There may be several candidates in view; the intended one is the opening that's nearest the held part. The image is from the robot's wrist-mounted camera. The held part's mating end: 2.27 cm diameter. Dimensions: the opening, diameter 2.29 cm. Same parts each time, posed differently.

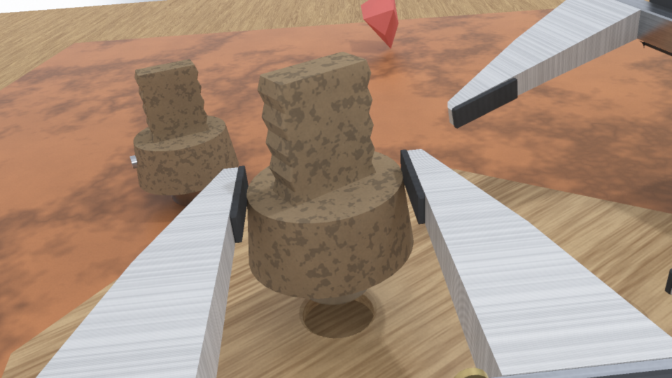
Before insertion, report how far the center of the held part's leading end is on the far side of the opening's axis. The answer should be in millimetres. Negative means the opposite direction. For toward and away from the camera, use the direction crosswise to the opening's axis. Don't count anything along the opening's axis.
0.0
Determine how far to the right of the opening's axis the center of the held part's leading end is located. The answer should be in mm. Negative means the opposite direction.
0.0
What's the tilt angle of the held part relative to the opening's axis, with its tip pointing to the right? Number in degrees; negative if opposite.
0.0

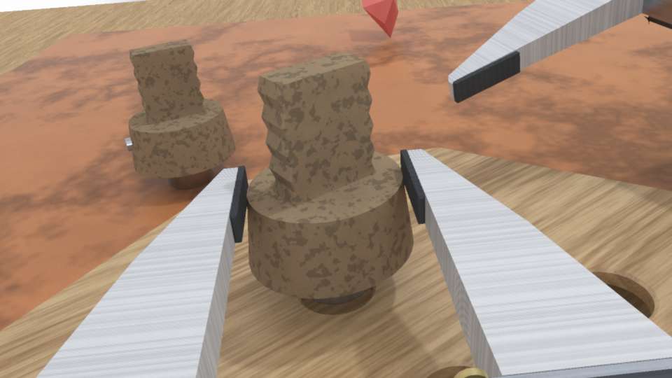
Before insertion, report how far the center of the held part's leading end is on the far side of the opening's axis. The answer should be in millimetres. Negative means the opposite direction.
0.0
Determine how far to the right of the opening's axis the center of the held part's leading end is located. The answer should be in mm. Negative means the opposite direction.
0.0
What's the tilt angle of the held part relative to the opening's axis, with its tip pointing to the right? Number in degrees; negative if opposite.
0.0

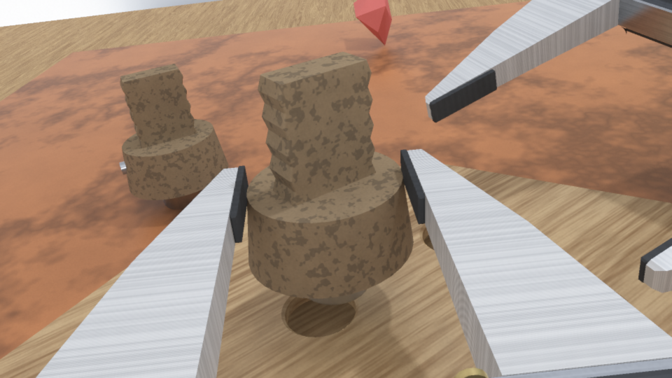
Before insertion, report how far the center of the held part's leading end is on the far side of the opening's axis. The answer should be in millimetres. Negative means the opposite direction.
-0.8
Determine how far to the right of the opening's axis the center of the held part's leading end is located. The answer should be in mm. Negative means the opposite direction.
6.0
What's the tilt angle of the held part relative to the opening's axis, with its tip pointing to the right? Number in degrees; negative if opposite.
-2.5

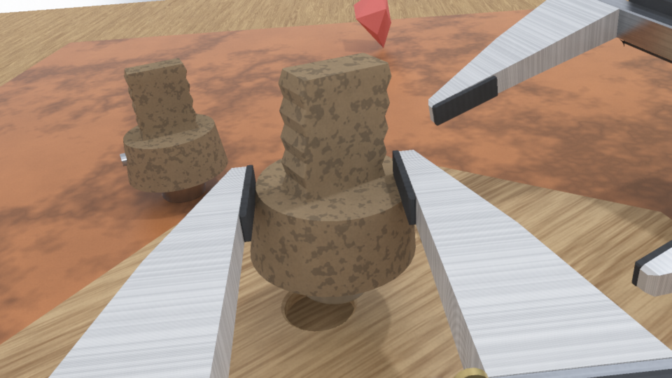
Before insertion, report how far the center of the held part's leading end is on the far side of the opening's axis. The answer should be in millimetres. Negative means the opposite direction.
-3.9
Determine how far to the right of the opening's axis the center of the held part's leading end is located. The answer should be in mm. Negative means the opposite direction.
5.3
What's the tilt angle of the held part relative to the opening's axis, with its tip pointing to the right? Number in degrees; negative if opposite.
-5.2

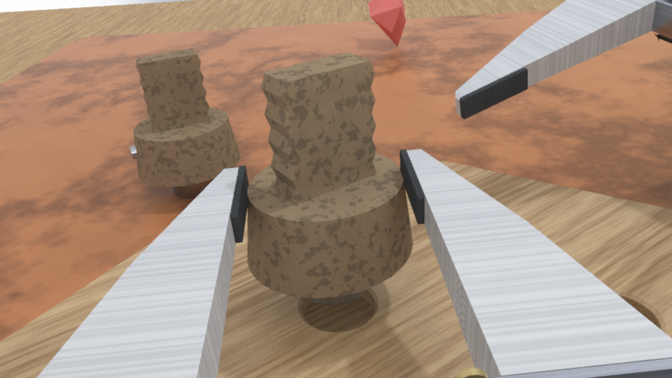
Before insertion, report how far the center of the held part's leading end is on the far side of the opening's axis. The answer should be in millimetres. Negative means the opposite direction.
3.1
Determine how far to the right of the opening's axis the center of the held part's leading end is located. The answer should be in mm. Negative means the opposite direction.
-0.9
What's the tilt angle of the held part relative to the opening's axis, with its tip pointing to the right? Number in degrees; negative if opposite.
-0.8

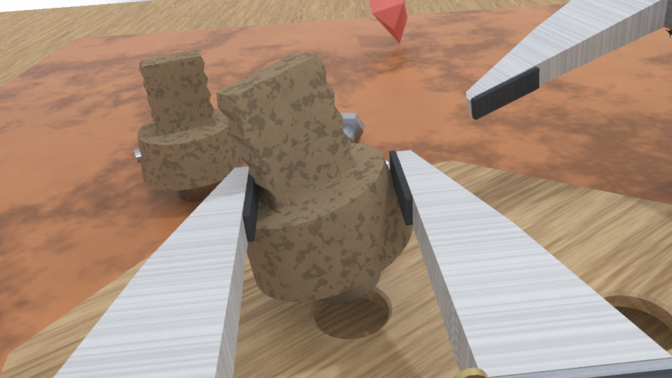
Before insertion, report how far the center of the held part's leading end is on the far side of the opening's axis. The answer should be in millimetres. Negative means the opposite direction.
5.4
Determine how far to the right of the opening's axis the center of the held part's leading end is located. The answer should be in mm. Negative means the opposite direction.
-0.6
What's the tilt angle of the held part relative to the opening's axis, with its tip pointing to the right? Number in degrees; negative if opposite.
13.0

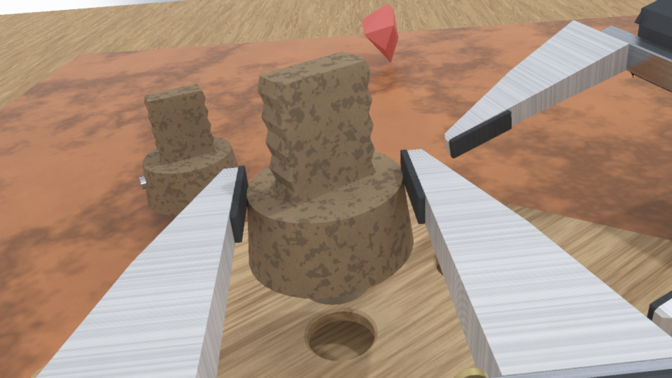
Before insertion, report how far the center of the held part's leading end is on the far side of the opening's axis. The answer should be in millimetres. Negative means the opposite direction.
-3.6
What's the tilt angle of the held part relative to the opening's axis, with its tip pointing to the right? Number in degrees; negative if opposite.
0.0

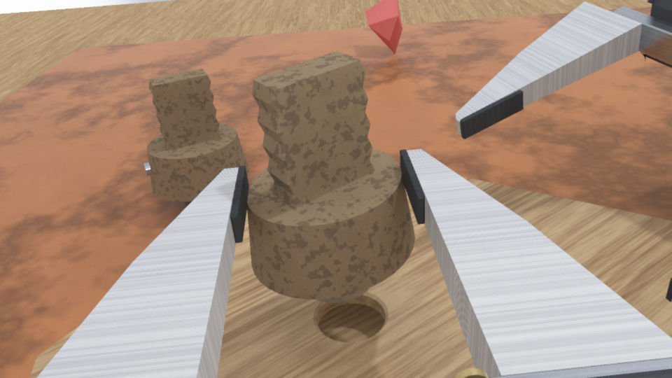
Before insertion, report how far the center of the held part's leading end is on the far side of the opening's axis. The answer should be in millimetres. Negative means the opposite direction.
-3.2
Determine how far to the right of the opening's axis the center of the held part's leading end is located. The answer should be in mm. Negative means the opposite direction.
-2.9
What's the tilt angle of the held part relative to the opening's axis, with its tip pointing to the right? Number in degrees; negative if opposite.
2.2
